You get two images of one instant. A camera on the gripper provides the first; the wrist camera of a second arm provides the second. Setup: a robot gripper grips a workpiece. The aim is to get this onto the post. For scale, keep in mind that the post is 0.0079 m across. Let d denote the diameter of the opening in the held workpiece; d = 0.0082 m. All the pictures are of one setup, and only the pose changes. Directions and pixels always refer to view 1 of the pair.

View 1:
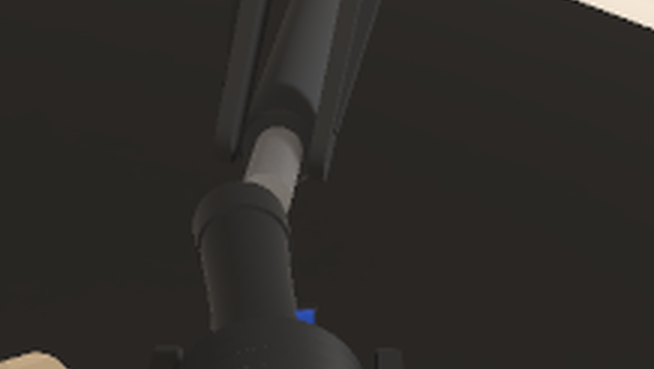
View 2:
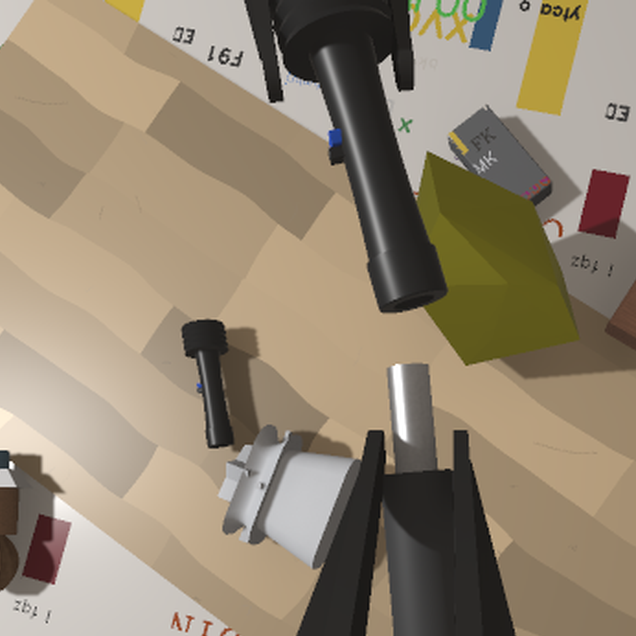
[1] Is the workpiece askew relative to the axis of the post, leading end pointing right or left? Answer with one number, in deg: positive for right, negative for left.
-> -10

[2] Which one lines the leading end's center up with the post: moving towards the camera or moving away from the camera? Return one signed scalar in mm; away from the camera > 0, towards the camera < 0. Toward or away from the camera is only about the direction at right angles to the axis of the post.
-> 0

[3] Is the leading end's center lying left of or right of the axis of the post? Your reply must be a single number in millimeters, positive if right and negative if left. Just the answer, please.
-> -2

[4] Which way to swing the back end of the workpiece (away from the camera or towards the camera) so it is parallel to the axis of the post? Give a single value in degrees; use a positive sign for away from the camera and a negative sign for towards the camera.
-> +4
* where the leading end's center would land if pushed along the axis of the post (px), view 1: [250, 190]
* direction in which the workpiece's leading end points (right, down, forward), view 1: [-0.13, -0.53, 0.84]
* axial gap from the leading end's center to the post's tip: 12 mm

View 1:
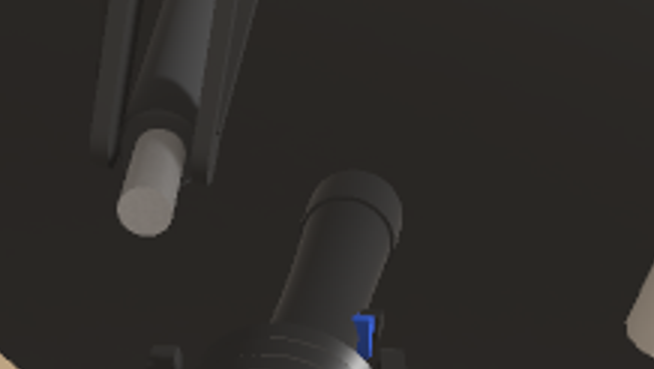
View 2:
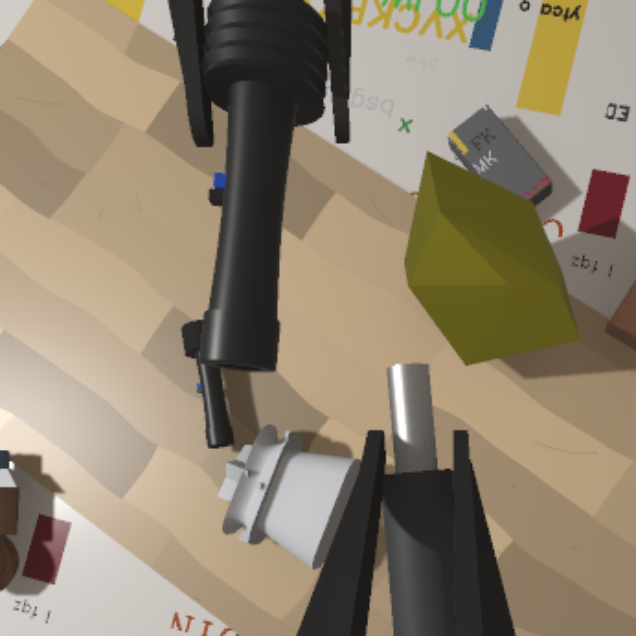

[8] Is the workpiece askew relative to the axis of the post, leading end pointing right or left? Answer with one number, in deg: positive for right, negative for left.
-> +10

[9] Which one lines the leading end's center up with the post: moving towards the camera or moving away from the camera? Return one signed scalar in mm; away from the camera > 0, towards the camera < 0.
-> +5

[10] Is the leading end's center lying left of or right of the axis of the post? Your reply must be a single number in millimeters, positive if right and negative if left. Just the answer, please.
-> +30

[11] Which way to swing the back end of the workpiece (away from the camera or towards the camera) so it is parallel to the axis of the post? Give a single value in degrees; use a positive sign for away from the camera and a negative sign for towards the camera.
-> +1
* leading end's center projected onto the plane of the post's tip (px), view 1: [356, 206]
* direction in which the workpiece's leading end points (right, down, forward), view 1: [0.16, -0.56, 0.81]
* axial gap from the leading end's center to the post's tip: 2 mm

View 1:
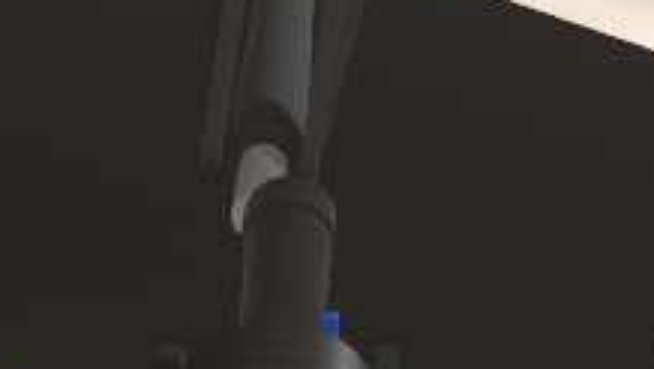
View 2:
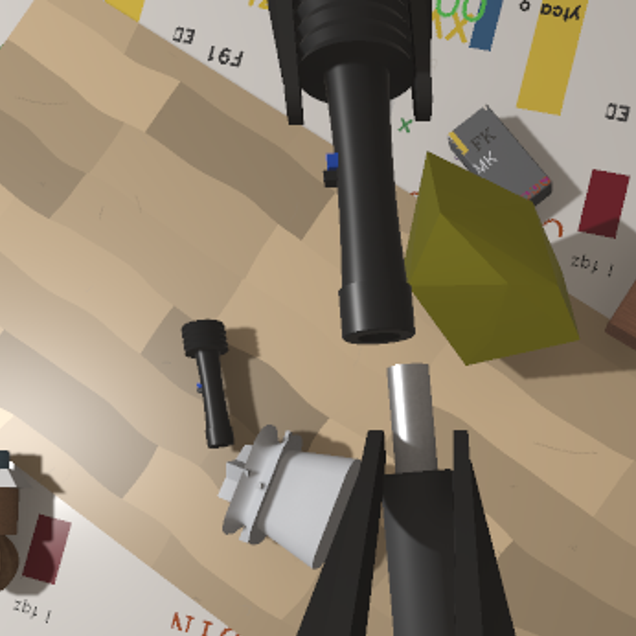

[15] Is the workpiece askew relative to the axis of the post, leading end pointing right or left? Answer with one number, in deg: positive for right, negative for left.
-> 0

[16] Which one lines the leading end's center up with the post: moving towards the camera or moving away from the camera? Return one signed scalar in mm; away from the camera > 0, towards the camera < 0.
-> +3

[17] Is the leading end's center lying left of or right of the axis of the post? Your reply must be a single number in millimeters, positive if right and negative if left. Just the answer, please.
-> +5

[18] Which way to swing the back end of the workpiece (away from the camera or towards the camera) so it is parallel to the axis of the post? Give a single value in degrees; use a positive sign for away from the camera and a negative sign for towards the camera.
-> 0
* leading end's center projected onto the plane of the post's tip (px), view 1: [291, 202]
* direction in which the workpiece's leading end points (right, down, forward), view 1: [-0.01, -0.55, 0.84]
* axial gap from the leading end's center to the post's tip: 5 mm

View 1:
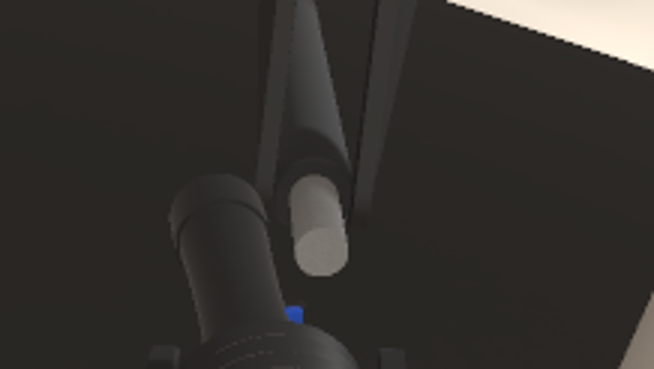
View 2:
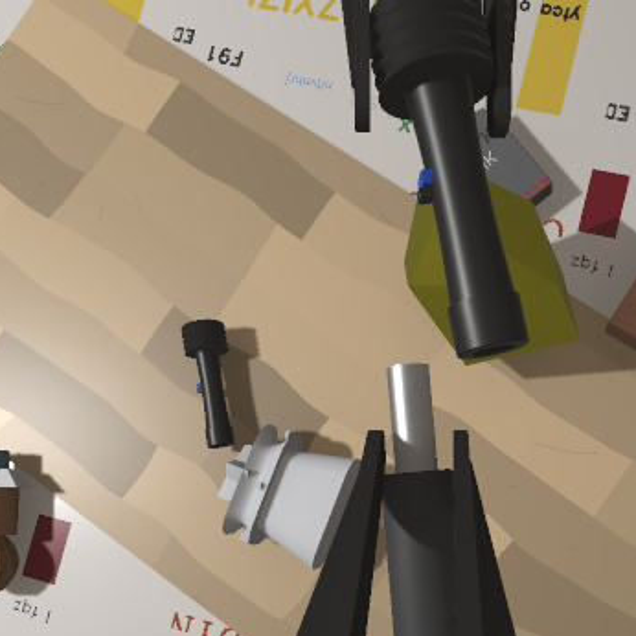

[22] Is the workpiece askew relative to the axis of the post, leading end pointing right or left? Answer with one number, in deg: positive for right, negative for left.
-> -7

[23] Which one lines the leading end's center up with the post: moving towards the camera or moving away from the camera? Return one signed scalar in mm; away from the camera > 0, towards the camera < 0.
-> +7

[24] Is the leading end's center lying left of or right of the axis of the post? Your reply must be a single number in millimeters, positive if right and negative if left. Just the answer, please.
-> -15

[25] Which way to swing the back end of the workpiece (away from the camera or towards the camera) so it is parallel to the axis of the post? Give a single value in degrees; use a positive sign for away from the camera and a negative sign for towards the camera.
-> -1
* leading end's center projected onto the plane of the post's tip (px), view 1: [217, 213]
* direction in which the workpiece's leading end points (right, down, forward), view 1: [-0.19, -0.55, 0.81]
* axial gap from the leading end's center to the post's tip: 1 mm
